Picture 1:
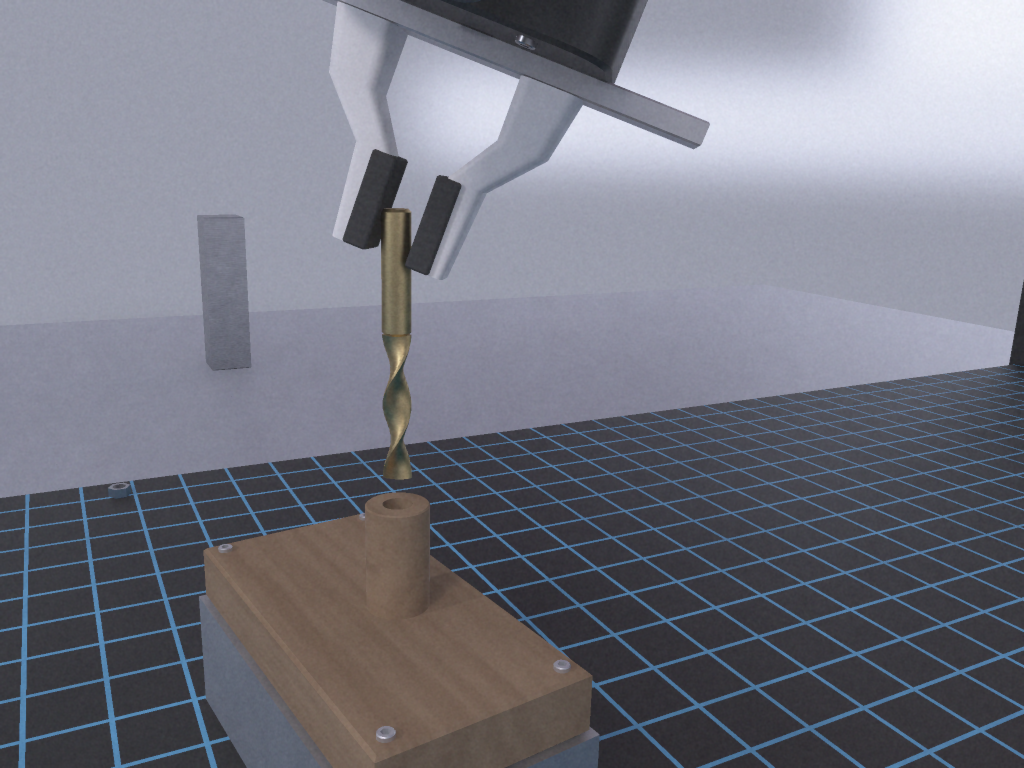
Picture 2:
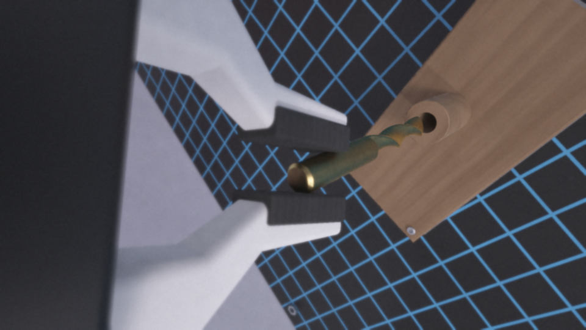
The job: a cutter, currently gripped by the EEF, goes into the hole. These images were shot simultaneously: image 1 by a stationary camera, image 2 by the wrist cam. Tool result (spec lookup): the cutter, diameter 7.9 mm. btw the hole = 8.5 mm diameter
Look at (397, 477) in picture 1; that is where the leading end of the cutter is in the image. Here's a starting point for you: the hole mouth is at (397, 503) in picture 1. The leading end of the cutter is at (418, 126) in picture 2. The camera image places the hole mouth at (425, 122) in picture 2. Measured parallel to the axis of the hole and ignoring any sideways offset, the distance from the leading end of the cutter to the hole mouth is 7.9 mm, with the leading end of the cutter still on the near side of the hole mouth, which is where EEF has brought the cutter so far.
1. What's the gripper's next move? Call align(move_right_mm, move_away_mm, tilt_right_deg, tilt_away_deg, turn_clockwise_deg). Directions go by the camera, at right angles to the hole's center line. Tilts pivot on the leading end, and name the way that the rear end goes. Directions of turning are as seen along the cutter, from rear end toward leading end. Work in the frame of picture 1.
align(0.0, 0.0, 0, 0, 0)
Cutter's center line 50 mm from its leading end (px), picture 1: (396, 297)
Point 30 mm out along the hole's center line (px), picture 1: (397, 400)
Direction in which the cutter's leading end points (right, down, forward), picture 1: [-0.03, 0.97, 0.25]
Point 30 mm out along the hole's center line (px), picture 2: (393, 137)
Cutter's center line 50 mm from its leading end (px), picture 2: (350, 156)
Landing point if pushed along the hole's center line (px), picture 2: (425, 122)
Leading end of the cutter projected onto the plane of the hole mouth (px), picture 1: (397, 503)
